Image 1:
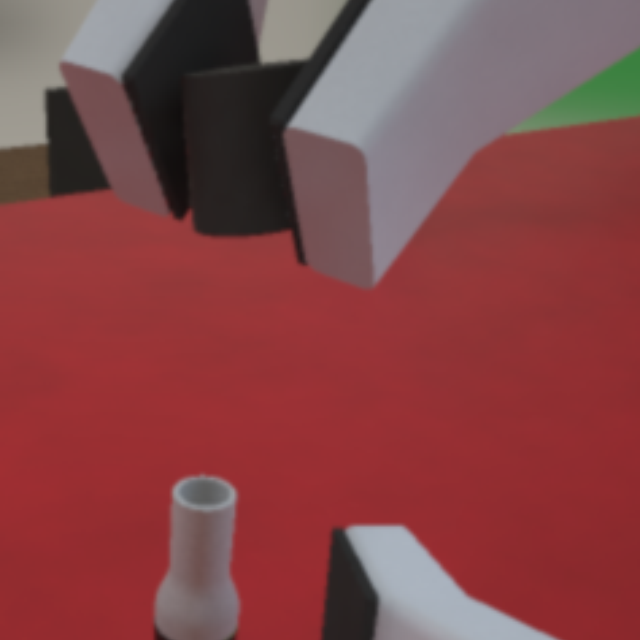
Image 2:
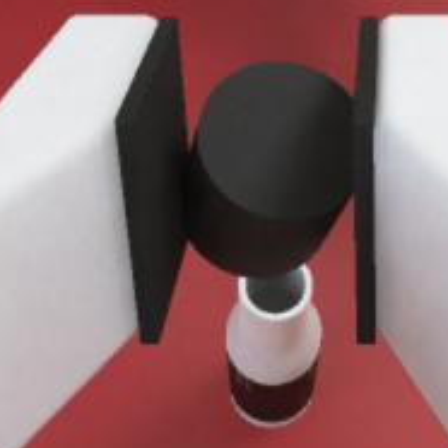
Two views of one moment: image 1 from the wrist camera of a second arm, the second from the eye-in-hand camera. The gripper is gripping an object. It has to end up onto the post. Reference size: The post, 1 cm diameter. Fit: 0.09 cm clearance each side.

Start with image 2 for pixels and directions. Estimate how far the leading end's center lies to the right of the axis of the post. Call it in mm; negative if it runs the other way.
-2.5

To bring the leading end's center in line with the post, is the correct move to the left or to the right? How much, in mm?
Right, 2.5 mm

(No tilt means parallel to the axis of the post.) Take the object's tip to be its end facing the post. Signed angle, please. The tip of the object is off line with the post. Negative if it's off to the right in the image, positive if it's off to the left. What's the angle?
9°

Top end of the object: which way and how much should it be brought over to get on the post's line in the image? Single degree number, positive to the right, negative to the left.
-9°

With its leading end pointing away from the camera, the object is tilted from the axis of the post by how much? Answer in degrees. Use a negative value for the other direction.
0

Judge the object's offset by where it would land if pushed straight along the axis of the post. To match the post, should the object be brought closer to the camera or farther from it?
Farther

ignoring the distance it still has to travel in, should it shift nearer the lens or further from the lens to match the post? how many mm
further from the lens, 4.4 mm
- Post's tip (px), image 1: (204, 492)
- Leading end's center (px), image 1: (255, 223)
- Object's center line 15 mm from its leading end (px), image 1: (250, 91)
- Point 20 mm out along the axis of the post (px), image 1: (212, 371)
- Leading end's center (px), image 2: (255, 205)
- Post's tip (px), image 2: (275, 284)
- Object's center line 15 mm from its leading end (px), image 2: (280, 148)
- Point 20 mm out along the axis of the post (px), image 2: (277, 232)
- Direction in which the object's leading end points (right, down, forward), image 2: [-0.26, 0.42, 0.87]
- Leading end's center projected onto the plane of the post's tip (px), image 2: (256, 315)
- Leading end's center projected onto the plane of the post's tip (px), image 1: (232, 485)
